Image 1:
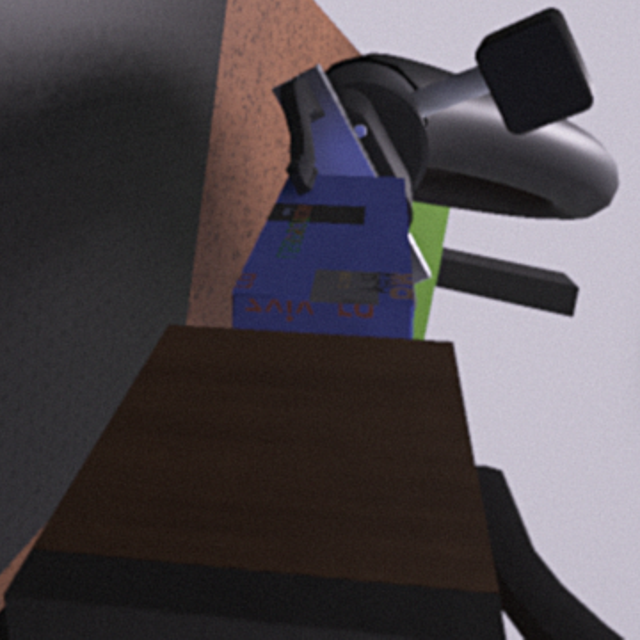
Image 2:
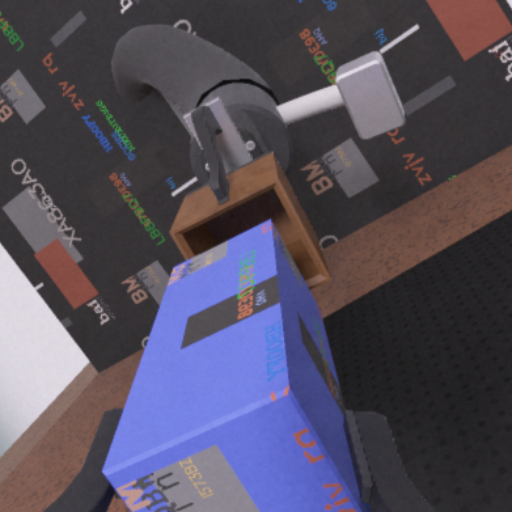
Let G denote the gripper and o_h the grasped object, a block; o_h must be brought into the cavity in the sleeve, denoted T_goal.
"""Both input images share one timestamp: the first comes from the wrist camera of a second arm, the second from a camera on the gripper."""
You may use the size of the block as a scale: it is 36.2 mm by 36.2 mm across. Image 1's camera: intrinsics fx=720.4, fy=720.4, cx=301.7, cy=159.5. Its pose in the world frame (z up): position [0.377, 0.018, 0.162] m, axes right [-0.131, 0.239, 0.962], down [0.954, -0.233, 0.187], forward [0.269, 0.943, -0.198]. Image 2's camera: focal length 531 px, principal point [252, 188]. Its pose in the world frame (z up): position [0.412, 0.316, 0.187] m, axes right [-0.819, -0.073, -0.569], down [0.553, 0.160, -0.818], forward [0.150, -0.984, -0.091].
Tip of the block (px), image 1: [320, 380]
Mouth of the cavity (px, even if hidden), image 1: [307, 455]
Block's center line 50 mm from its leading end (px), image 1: [337, 278]
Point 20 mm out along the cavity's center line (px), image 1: [318, 389]
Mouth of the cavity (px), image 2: [251, 256]
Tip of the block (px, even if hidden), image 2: [247, 287]
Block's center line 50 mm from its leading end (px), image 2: [245, 377]
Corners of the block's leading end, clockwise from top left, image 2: [176, 267], [269, 221], [316, 307], [226, 349]
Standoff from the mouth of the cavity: 25.4 mm
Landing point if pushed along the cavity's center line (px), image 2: [248, 258]
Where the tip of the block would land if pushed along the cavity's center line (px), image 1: [307, 463]
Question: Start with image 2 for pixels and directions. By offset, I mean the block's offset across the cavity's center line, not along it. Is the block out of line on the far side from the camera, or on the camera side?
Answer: On the far side from the camera, 0.7 mm.
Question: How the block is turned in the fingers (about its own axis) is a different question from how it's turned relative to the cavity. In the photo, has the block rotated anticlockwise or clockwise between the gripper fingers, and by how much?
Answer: It has rotated 29° anticlockwise between the fingers.
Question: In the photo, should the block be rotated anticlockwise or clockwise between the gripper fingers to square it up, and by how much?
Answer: It should be rotated 29° clockwise between the fingers.
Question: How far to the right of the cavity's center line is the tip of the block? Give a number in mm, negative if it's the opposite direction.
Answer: -1.3
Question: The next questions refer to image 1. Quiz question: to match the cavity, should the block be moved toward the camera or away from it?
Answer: Toward it
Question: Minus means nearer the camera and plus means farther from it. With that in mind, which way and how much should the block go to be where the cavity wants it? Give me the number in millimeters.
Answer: -1.5 mm
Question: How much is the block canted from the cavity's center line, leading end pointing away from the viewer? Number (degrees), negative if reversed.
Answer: 0
